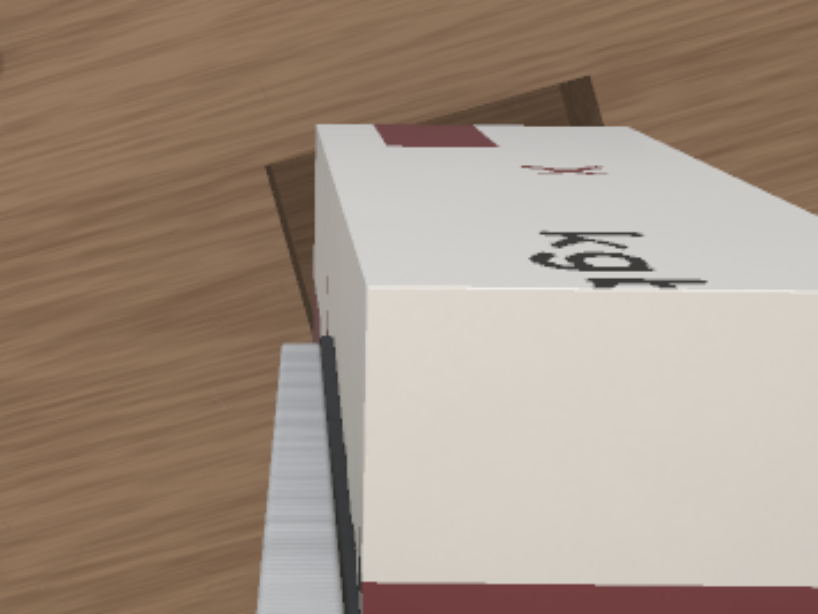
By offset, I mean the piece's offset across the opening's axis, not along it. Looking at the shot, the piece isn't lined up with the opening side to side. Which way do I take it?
Right
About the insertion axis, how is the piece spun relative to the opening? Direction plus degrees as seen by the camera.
CW 16°
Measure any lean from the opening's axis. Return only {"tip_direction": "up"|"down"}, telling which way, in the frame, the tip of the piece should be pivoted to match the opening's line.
{"tip_direction": "down"}
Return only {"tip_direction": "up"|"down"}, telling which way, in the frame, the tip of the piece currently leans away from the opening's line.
{"tip_direction": "up"}
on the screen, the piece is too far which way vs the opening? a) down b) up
b
